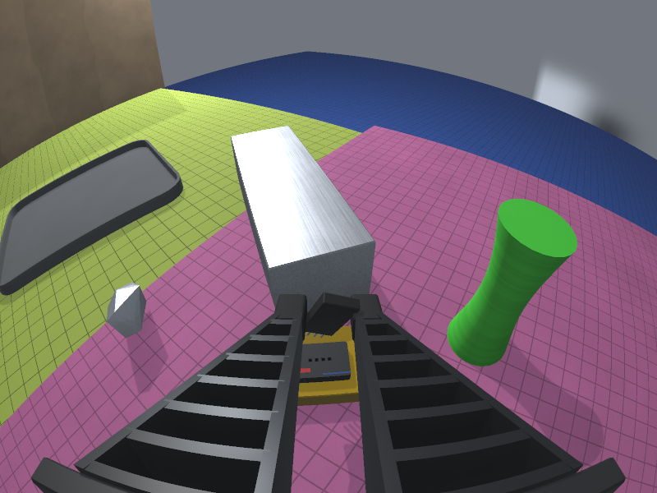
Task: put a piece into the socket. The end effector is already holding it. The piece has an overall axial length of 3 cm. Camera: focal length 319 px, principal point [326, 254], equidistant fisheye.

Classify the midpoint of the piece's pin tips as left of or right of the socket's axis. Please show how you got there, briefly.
Leading end at [310, 335], socket at [320, 359]
Gap along the axis ≈ 14.5 mm
Pushed straight in, it lands at [312, 354]
Its miss has a component of 6.9 px left
Scale that way ≈ 2.53 px/mm
Offset = 6.9 / 2.53 = 2.7 mm
Answer: Left
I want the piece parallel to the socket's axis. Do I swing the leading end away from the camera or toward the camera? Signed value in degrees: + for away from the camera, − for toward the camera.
-14
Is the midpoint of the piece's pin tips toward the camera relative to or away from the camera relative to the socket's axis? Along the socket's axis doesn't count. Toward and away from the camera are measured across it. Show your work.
Leading end at [310, 335], socket at [320, 359]
Gap along the axis ≈ 14.5 mm
Pushed straight in, it lands at [312, 354]
Its miss has a component of 5.9 px away from the camera
Scale that way ≈ 2.19 px/mm
Offset = 5.9 / 2.19 = 2.7 mm
Answer: Away
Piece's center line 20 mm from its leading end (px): [329, 314]
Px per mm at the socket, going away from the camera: 2.2
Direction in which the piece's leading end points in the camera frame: [-0.34, 0.53, 0.78]
